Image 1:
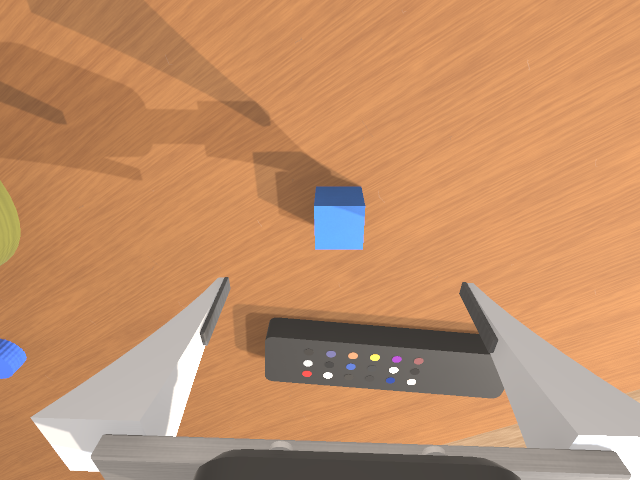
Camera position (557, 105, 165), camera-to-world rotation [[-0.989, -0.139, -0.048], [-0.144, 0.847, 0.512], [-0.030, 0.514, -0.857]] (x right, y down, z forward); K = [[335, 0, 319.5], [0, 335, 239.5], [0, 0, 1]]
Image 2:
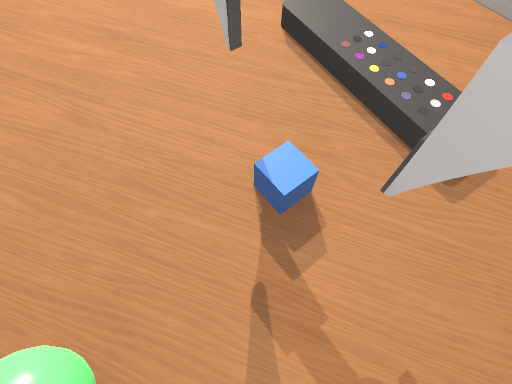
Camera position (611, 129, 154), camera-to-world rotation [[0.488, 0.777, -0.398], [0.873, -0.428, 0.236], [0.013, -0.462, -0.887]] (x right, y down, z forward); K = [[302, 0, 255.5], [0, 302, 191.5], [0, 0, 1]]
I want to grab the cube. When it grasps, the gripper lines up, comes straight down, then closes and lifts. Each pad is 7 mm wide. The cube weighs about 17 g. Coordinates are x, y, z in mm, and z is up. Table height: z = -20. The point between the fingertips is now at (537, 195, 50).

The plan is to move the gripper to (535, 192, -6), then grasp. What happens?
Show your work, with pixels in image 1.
Open fingertips: (258, 218) and (433, 221)
Their height above the table: 14 mm
Way in: clear.
The fingers overlap it by 13 mm from their tips.
Width at the pads: 26 mm
Once gripped, the pads press on it head-on.
Weight: about 17 g
Center of mass: (338, 217), 2 mm horizontally from the middle of where it's gripped
The pads can hold that.
Answer: It's held firmly, and lifts cleanly.

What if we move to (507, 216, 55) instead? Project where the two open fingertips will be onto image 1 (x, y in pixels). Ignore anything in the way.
(291, 333) and (510, 338)

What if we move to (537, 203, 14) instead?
(247, 252) and (432, 256)

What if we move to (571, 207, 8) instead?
(188, 244) and (367, 247)

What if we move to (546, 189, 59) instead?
(202, 282) and (451, 288)
